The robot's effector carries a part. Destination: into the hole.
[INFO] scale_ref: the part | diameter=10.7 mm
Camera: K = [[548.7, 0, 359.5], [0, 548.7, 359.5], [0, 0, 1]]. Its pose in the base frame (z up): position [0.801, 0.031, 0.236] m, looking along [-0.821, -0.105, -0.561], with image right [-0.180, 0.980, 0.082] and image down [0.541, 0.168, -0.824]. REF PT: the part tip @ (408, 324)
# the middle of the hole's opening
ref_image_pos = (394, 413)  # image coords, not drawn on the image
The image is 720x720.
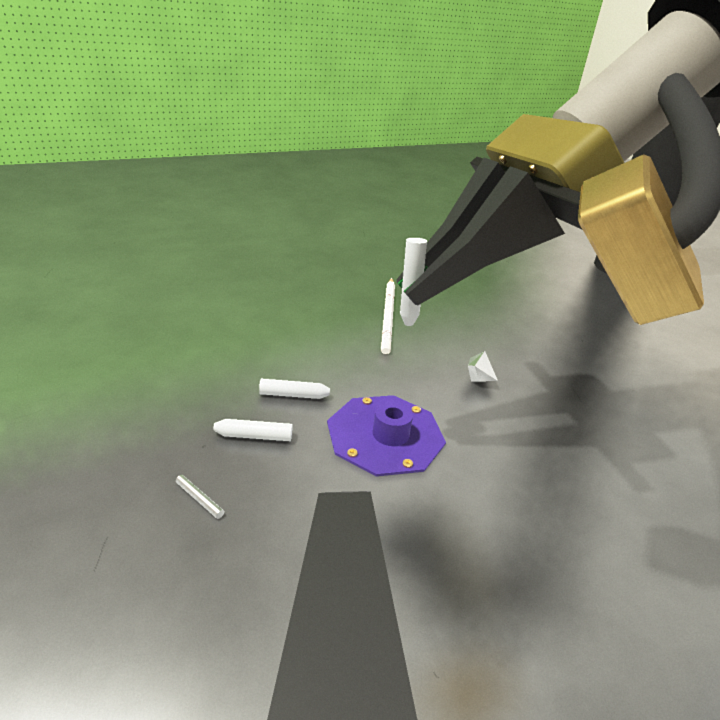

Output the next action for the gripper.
Tilt the part's top 3 degrees right and 7 degrees to the near side, pivoting on its lower end. Shift the part 0.7 mm left. Then guide it straight in.
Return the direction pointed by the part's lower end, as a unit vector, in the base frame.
[0.11, 0.06, -0.99]
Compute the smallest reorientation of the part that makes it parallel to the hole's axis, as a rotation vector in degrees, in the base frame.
[-3, 7, 0]
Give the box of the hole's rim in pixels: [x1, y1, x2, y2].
[385, 407, 403, 418]
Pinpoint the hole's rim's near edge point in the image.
(393, 418)
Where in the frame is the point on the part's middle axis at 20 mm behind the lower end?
(411, 290)
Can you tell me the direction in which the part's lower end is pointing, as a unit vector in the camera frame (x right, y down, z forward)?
[-0.05, 0.89, 0.46]
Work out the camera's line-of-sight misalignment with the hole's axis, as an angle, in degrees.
51 degrees
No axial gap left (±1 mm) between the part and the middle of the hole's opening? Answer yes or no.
No
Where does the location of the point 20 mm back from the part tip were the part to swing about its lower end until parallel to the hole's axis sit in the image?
(413, 292)
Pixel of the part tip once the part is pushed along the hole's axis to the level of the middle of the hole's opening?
(395, 413)
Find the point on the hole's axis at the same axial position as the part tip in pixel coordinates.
(407, 324)
